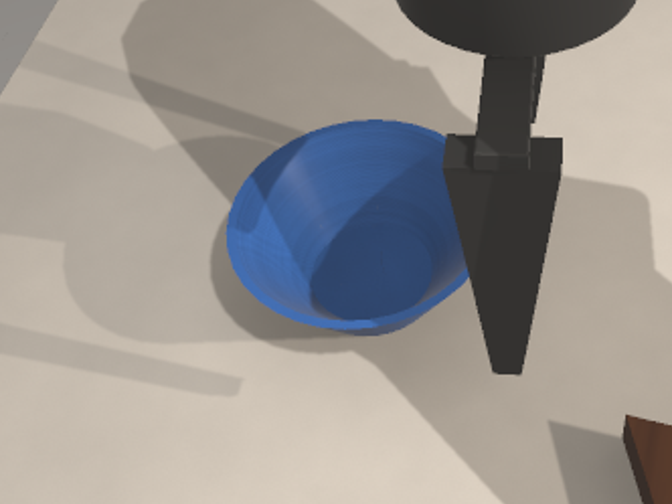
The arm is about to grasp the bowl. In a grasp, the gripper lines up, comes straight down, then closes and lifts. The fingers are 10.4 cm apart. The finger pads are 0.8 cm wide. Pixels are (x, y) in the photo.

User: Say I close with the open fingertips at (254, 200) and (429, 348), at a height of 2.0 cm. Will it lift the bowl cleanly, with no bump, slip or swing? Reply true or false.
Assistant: true
